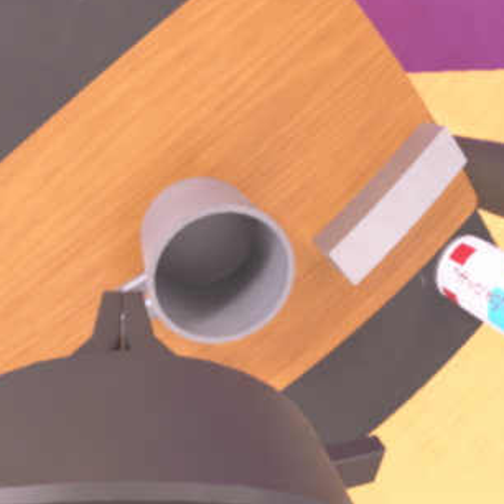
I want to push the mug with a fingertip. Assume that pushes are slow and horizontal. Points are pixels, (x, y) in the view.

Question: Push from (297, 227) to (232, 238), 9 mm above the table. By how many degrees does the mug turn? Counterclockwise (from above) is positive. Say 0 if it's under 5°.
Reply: 0
